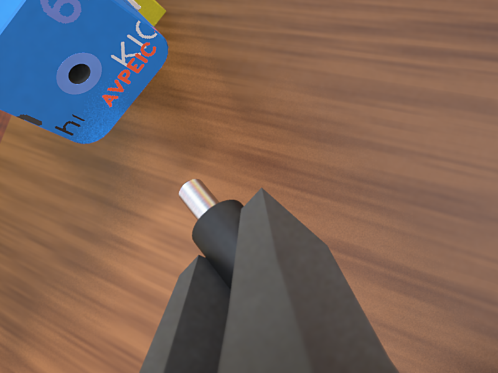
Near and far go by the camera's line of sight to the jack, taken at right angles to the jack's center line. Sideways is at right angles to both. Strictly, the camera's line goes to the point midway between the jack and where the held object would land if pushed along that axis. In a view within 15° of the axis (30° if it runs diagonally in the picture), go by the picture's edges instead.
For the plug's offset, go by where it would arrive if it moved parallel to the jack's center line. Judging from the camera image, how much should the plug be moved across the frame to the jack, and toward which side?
3.1 mm toward the left

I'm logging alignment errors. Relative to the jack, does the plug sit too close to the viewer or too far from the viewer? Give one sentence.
It sits too close to the viewer.

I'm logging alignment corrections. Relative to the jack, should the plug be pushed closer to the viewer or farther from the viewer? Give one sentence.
It should be pushed farther from the viewer.

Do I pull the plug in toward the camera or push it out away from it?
Push it out away from the camera, 2.6 mm.
